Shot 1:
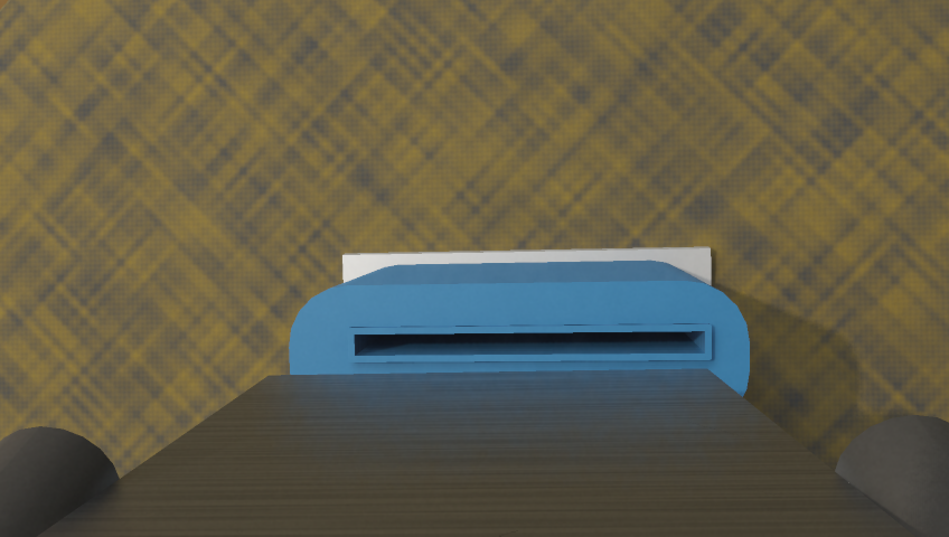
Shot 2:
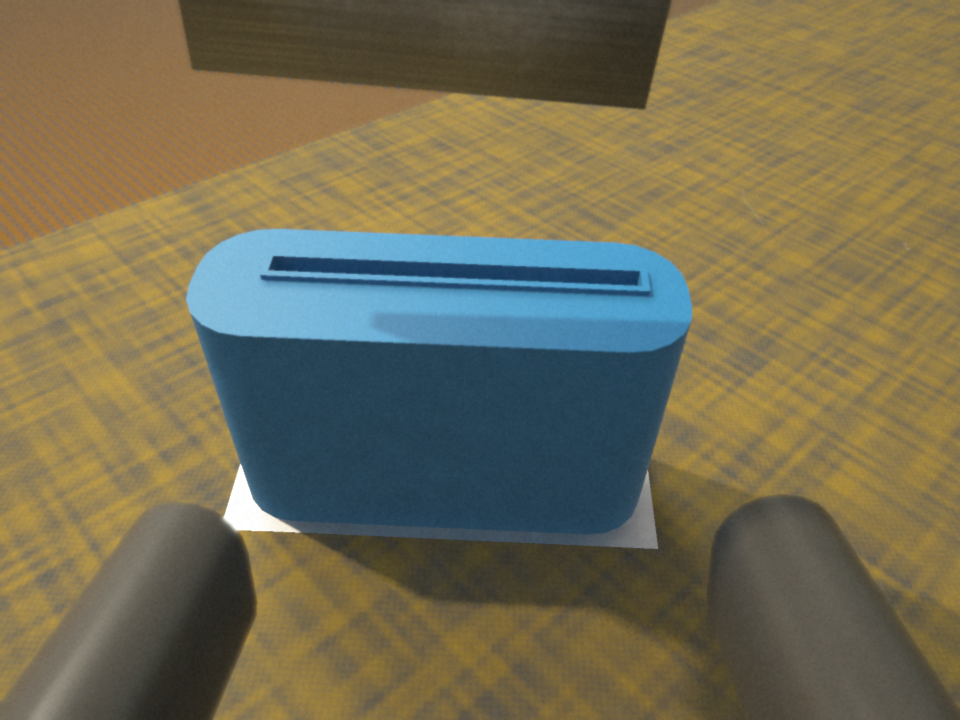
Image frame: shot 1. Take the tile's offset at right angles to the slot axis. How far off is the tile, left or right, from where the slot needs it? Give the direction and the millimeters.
5 mm left
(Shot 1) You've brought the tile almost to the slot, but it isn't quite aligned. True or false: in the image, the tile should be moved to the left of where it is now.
False
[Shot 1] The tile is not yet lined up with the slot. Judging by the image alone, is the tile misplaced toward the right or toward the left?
Toward the left
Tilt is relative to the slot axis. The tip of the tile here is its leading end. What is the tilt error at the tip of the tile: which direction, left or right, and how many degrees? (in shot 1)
Left, 3.0°
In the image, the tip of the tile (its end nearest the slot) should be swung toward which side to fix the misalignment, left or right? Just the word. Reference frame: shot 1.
right
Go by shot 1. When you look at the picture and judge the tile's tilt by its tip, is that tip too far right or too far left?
The tip is too far left.
